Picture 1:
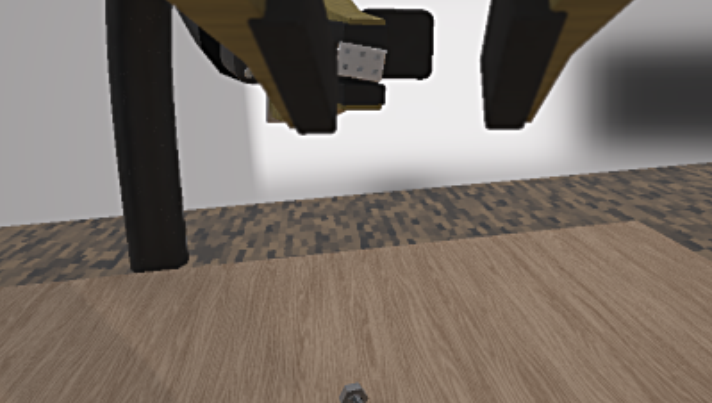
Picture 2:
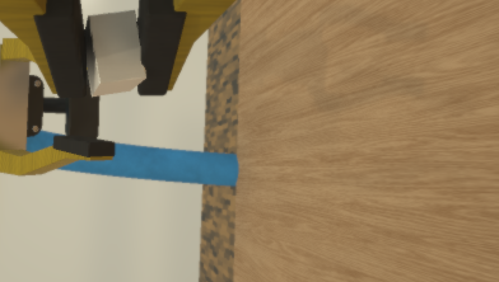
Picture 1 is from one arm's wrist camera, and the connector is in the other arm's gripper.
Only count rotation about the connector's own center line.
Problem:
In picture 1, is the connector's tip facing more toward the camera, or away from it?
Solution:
Toward

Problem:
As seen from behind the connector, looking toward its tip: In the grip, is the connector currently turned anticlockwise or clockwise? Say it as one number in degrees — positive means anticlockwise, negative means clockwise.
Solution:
+8

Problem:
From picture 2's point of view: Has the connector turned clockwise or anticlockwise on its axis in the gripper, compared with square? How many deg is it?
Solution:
Anticlockwise, 8°

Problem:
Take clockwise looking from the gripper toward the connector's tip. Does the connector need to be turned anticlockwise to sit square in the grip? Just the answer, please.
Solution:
No

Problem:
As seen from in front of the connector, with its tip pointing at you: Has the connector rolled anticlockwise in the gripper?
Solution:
No
